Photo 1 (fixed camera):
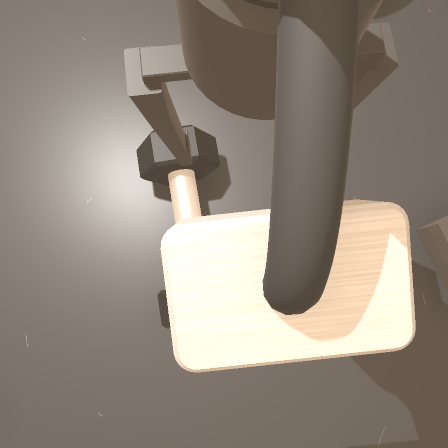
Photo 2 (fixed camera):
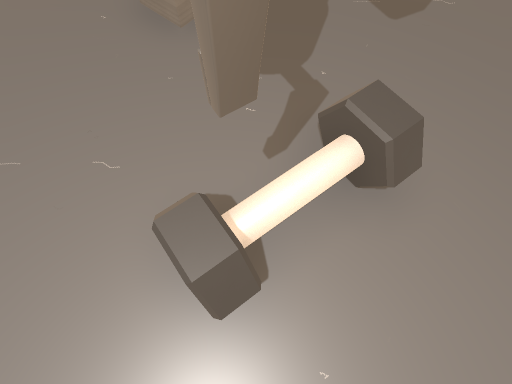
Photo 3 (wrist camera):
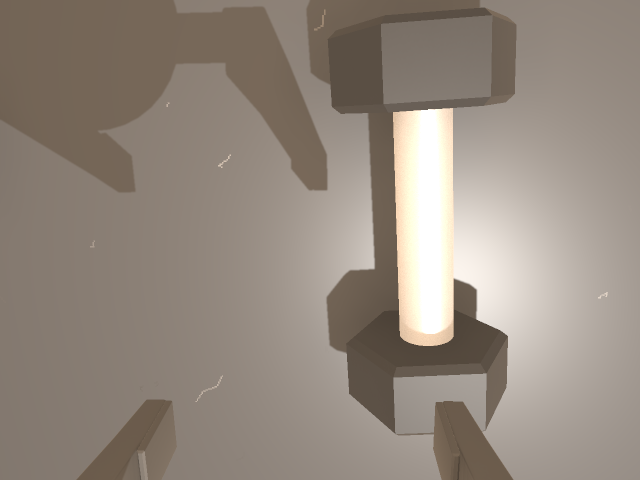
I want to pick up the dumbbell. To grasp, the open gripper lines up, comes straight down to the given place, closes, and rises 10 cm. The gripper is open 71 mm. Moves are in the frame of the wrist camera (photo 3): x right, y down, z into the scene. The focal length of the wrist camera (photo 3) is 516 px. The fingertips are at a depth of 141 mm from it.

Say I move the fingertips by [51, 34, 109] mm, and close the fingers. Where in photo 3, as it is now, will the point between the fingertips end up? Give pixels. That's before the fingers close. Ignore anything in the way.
[414, 413]

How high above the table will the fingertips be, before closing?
28 mm

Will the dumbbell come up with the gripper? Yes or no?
No
